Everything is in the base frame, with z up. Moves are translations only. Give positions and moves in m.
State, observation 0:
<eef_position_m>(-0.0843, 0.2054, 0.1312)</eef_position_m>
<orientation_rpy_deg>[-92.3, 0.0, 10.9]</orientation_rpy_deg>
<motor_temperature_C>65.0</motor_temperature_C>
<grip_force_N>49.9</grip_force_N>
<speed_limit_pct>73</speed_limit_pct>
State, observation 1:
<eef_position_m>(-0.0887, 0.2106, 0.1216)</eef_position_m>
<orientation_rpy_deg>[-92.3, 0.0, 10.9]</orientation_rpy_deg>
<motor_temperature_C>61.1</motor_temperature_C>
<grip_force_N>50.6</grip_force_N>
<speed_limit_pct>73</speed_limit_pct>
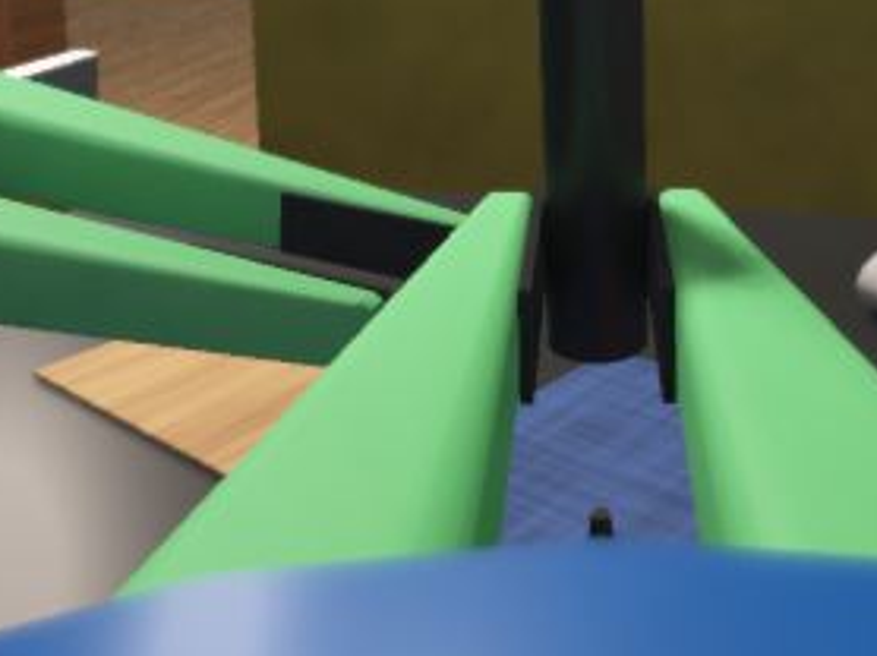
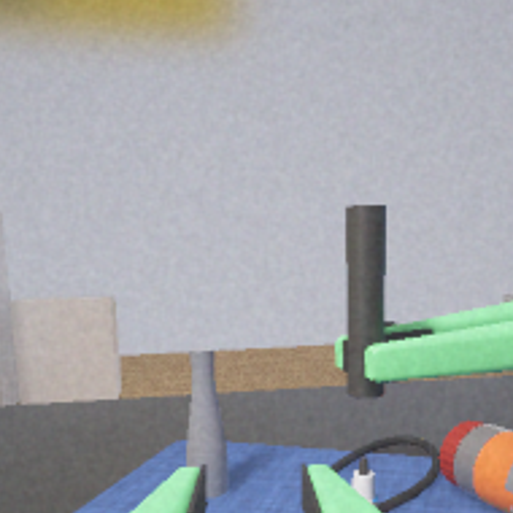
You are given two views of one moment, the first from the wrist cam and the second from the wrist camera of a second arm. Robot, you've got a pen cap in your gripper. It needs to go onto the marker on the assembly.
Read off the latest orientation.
[-92.3, 0.0, 10.9]
